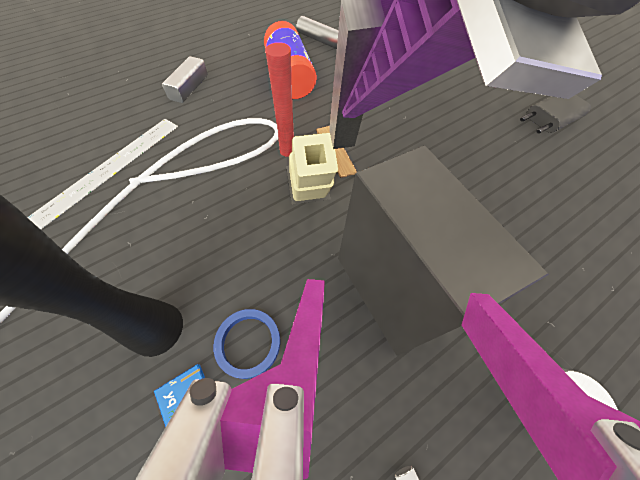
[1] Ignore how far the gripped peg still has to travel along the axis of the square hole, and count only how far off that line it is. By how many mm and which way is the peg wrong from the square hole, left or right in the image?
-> 10.7 mm right
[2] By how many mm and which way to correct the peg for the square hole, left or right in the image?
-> 10.7 mm left
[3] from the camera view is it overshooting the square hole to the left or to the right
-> to the right
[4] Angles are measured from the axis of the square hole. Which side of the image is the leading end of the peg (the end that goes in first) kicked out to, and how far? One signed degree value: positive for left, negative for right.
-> -7°
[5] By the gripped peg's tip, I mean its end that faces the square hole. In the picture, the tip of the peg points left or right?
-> right
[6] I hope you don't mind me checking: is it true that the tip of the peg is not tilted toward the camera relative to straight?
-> No
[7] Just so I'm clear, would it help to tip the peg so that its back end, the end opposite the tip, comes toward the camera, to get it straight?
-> Yes
